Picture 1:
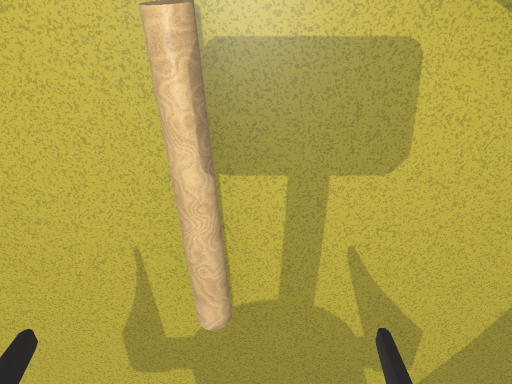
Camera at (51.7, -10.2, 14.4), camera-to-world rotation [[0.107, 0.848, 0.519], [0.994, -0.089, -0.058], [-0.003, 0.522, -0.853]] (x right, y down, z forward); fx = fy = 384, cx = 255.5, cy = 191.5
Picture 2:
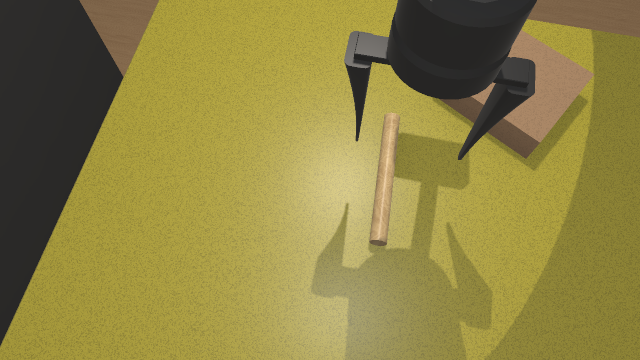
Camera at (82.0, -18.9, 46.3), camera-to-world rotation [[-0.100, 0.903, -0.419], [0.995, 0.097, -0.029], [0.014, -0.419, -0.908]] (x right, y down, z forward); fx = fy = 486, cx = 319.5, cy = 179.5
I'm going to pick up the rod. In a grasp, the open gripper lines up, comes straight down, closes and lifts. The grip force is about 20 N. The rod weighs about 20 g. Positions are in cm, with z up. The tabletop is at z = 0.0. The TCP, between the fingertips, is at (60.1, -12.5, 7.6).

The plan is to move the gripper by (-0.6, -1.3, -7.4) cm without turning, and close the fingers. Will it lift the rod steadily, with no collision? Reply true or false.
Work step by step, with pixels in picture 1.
Open fingertips: (86, 181) and (300, 180)
Their height above the table: 0.2 cm
Way in: clear.
The fingers overlap it by 1.5 cm from their tips.
Width at the pads: 1.7 cm
Once gripped, the pads press on it head-on.
Weight: about 20 g
Center of mass: (196, 196), 0.4 cm horizontally from the middle of where it's gripped
The pads can hold that.
Answer: true

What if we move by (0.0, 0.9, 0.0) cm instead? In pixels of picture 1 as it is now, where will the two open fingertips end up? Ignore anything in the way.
(67, 334) and (410, 333)

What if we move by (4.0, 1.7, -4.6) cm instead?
(166, 303) and (384, 302)
